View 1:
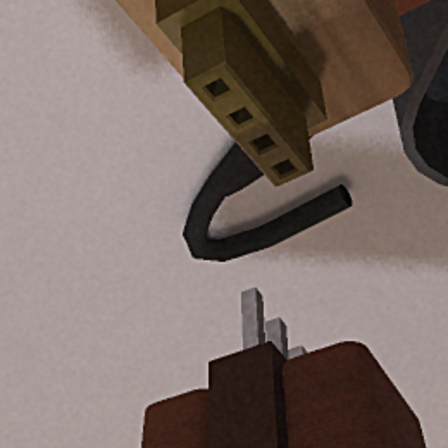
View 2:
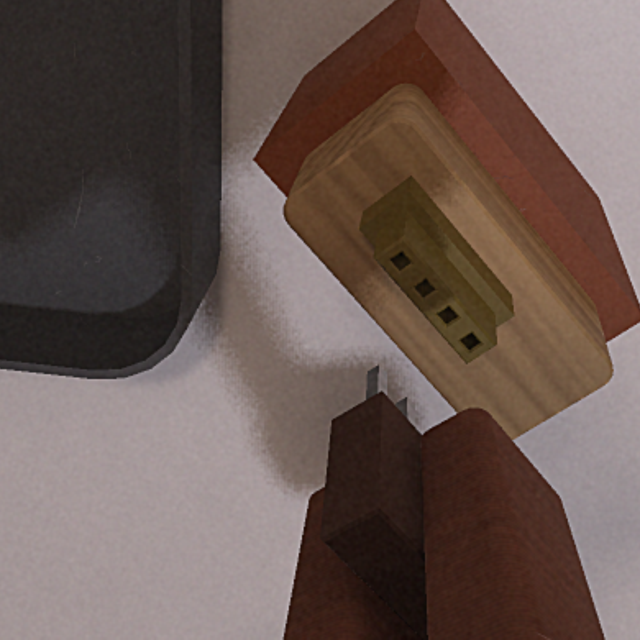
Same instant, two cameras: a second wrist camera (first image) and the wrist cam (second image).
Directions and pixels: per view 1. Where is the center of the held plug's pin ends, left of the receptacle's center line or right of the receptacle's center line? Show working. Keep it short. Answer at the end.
Leading end at (287, 337), receptacle at (252, 131)
Gap along the axis ≈ 27.9 mm
Pushed straight in, it lands at (263, 133)
Its miss has a component of 10.3 px right
Scale that way ≈ 8.81 px/mm
Offset = 10.3 / 8.81 = 1.2 mm
=> Right
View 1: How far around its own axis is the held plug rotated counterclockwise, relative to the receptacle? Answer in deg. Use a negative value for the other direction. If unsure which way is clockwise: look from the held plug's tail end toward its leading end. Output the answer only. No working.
-3
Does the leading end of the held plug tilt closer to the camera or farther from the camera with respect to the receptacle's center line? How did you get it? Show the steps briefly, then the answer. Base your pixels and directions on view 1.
If it were straight, the held plug would be seen about 57° from end-on
It's seen about 52° from end-on
Its tail end leans 57 - 52 = 5° closer to the camera, so its leading end points farther from the camera
=> Farther
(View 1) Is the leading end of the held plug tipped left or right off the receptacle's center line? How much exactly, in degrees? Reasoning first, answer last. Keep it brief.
Leading end at (287, 337)
10 mm back along its center line: (293, 423)
If it were straight, that would be at (297, 427)
The difference has a component of 3.8 px left
At about 10.87 px/mm, that's 3.8 / 10.87 = 0.3 mm
Its tail end leans asin(0.3 / 10) = 2° that way, so its leading end points right
=> Right, 2 deg
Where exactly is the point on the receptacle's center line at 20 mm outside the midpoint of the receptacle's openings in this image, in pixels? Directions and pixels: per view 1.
(268, 271)
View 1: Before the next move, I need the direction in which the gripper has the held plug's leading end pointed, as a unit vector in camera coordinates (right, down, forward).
[0.00, -0.78, 0.62]
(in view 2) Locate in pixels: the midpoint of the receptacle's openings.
(436, 303)
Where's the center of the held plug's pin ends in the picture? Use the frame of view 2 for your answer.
(419, 420)
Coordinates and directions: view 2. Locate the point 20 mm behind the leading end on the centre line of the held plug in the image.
(423, 561)
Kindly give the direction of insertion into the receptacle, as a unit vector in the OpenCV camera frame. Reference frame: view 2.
[0.10, -0.41, 0.91]
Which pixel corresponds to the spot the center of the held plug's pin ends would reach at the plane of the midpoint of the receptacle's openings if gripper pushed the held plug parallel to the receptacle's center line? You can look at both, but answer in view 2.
(426, 301)
